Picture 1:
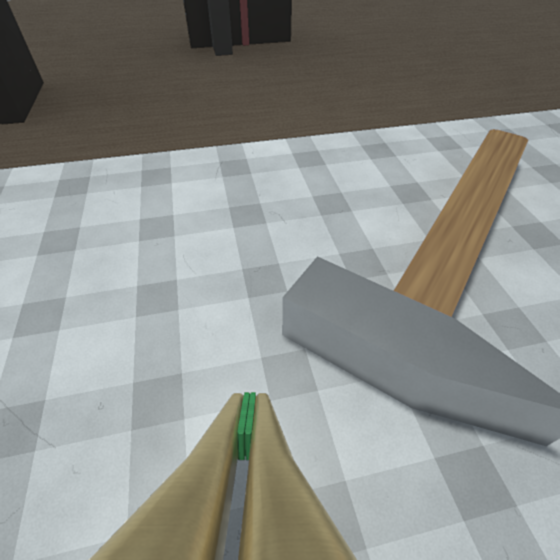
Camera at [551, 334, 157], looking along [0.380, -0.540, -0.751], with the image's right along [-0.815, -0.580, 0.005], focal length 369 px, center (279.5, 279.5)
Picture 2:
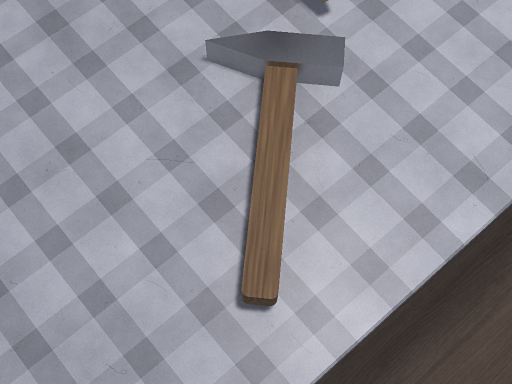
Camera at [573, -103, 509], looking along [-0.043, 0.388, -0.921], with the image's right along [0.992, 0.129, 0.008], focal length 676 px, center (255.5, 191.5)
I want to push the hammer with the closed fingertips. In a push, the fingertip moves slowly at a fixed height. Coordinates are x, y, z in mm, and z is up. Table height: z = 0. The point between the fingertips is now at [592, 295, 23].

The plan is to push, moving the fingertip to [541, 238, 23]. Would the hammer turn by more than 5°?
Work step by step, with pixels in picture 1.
The push goes from [250, 404] to [436, 364].
In picture 1, it goes mostly right.
The center of mass is at [400, 325]. Projected to the push's height, it's at [405, 315].
The push's line passes below the center of mass.
Pushing right, below the center of mass, turns it counterclockwise.
Answer: Yes

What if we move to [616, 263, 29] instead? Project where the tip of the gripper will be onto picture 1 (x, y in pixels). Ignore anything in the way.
[251, 308]
